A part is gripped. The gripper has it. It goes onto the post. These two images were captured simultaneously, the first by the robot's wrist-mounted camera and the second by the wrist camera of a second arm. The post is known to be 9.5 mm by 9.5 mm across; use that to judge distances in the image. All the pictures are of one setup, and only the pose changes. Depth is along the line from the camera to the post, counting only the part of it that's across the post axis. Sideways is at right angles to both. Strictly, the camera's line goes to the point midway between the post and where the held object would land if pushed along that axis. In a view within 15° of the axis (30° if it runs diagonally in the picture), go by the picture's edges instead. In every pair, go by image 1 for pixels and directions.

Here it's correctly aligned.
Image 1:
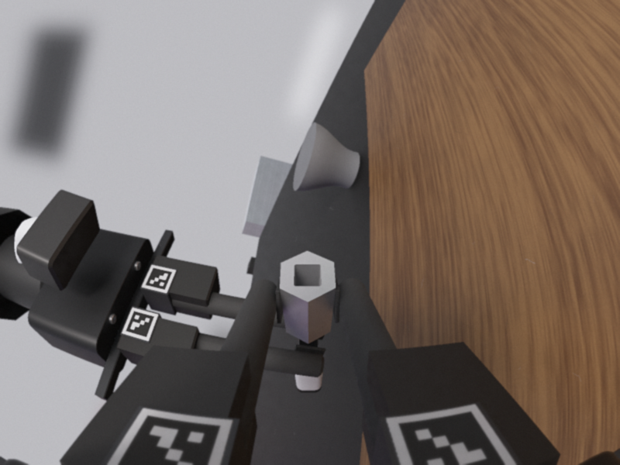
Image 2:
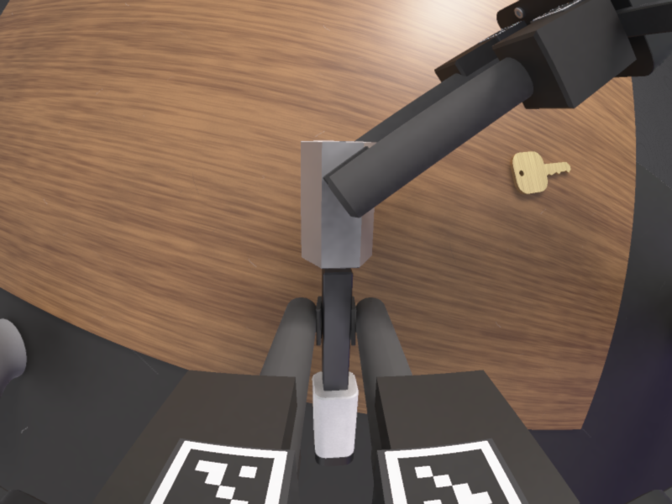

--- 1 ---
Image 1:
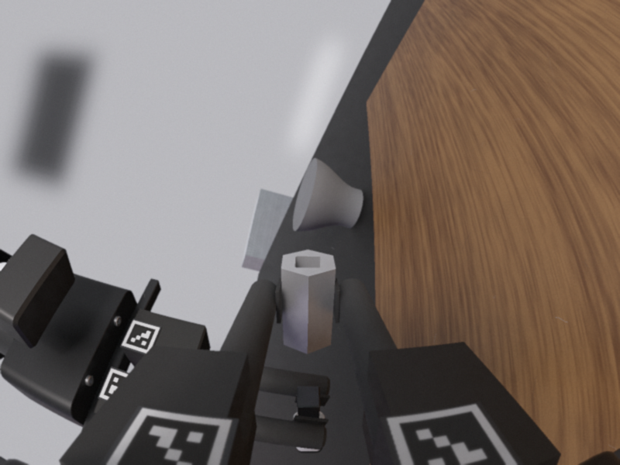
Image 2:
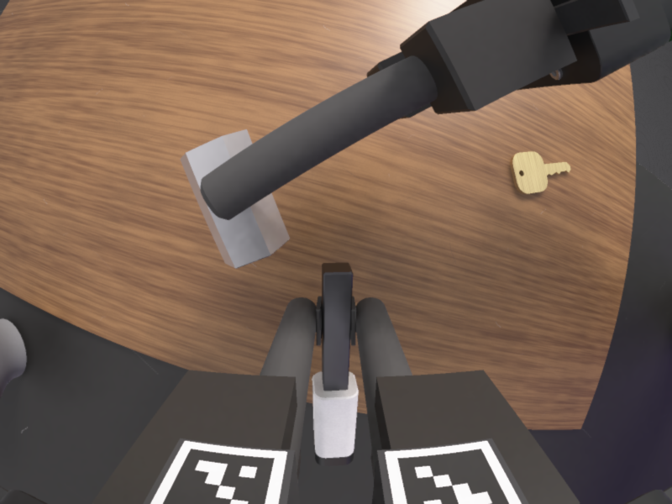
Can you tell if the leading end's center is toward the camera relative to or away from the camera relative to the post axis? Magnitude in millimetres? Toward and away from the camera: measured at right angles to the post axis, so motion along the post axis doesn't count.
away, 25.5 mm
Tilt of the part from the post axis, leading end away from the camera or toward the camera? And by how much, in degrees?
toward, 20°
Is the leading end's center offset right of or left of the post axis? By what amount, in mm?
left, 0.1 mm
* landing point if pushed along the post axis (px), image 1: (307, 343)

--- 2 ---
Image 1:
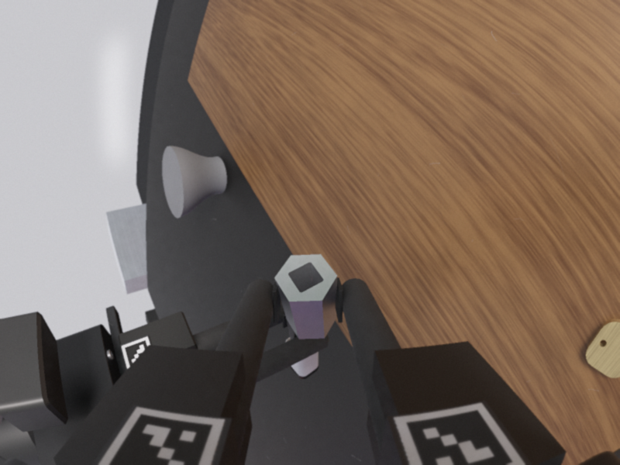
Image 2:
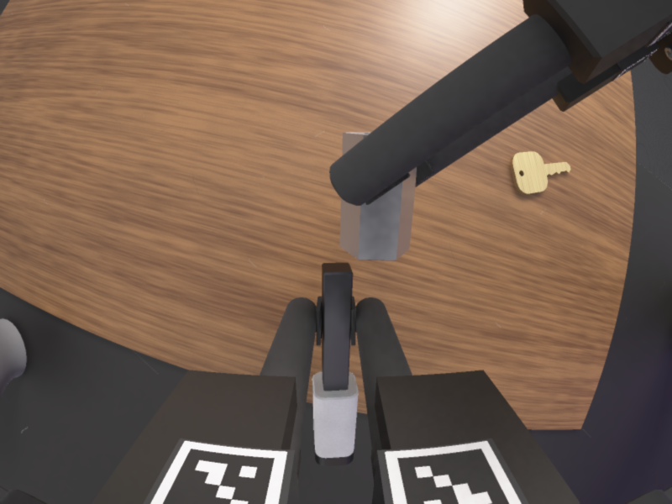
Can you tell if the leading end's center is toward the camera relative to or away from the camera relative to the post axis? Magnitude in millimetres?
toward, 10.3 mm
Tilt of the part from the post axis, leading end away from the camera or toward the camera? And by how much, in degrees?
away, 2°
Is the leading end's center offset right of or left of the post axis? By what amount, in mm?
right, 6.6 mm
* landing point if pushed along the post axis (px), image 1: (311, 324)

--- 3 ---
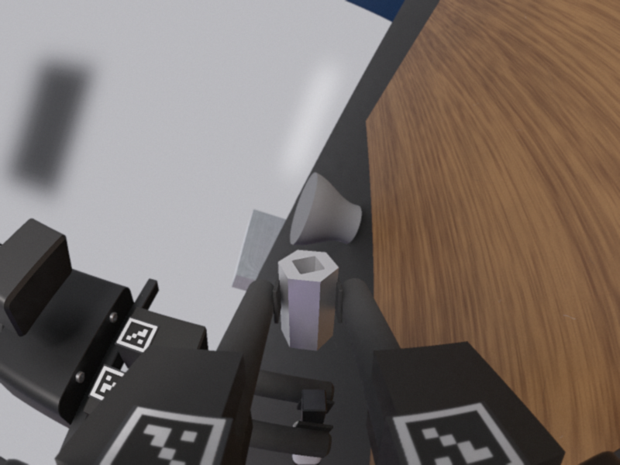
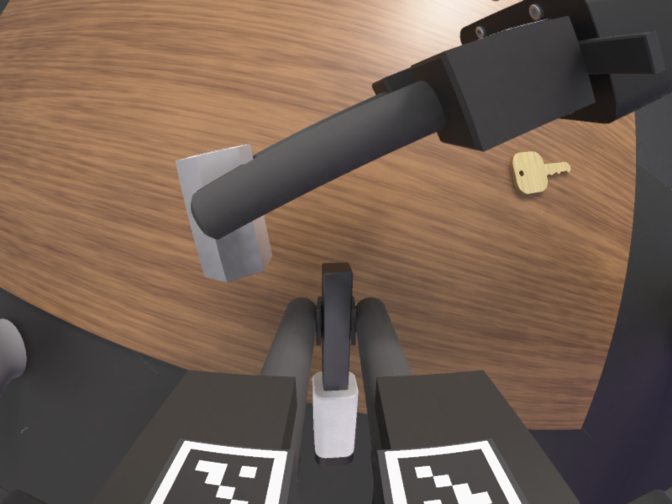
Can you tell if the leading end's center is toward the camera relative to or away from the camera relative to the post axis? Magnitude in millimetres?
away, 30.9 mm
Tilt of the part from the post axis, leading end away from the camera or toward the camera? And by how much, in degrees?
toward, 9°
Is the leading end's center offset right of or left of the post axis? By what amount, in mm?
left, 5.4 mm
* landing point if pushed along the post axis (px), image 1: (306, 335)

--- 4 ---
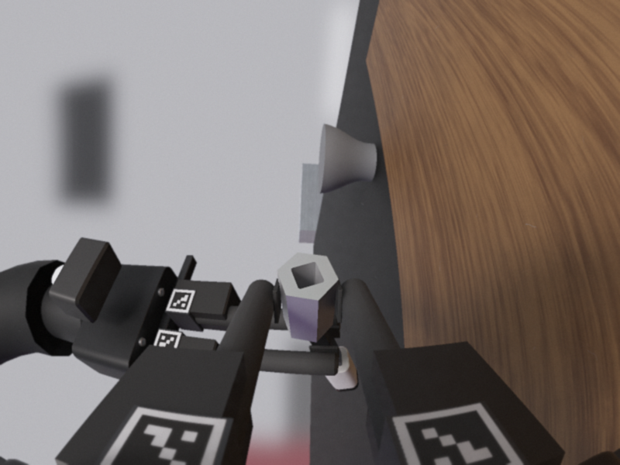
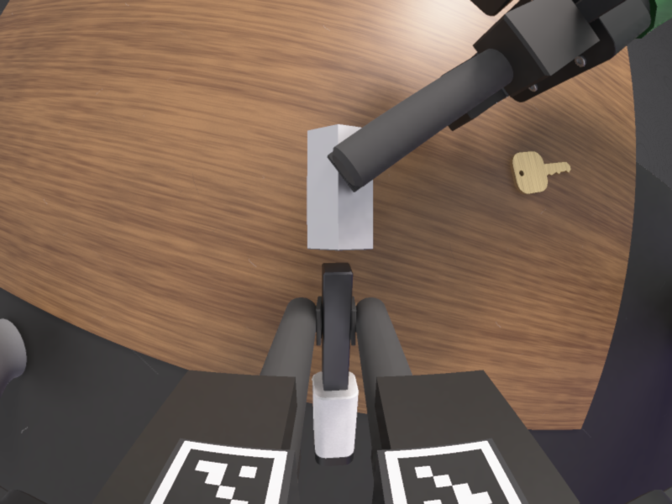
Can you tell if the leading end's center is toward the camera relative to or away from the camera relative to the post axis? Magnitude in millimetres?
toward, 0.6 mm
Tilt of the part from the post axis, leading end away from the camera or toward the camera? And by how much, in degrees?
away, 7°
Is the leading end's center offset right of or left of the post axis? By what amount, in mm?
left, 1.5 mm
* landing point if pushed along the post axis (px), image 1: (311, 327)
